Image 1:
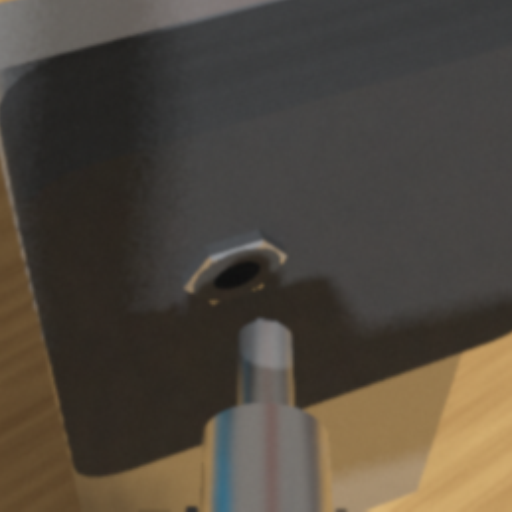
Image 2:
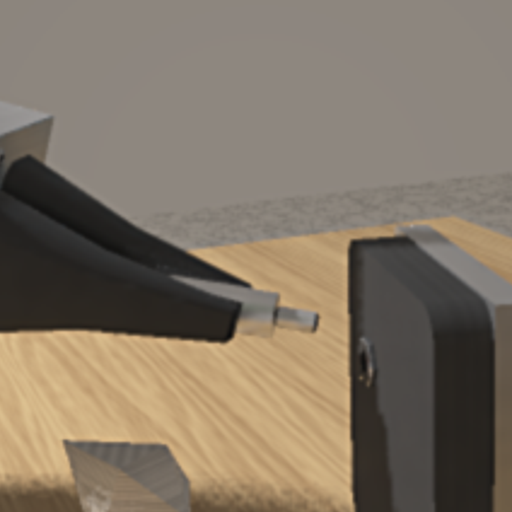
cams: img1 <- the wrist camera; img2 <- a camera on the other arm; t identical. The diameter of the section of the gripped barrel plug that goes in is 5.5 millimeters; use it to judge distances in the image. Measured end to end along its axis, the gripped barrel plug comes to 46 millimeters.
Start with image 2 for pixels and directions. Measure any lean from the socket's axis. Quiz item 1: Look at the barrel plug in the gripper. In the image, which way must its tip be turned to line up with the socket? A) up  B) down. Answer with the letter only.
A

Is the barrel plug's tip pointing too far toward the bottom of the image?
Yes

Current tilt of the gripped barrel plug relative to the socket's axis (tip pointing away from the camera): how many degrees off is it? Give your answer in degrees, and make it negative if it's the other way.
-16.0

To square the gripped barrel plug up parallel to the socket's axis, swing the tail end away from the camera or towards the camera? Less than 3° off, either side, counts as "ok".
towards

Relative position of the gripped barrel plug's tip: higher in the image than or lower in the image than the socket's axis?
higher

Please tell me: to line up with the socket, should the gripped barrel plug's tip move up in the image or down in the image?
down

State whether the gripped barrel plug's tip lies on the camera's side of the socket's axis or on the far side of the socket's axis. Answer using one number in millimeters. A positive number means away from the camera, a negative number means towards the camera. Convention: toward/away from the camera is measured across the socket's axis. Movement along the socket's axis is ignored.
-3
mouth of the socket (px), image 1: (237, 275)
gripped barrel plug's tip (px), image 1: (264, 330)
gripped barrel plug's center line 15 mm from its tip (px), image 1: (266, 483)
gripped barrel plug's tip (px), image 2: (318, 323)
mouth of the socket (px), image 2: (364, 362)
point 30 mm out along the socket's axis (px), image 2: (247, 373)
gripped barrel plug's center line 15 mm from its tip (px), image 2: (259, 313)
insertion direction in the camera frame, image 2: [0.98, -0.07, 0.17]
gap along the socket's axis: 11 mm
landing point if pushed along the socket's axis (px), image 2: (362, 319)
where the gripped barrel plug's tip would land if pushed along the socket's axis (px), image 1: (228, 229)
